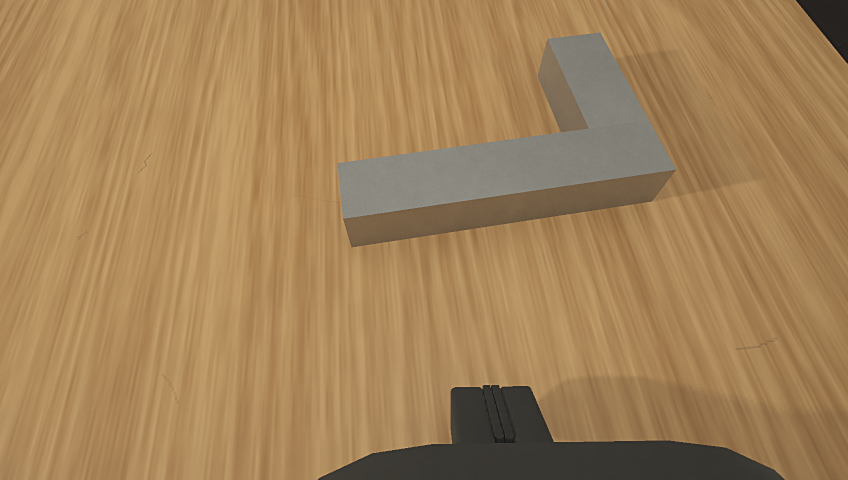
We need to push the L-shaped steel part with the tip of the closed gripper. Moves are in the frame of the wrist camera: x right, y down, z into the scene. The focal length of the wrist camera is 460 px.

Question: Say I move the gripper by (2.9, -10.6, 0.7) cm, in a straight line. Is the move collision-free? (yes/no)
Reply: yes
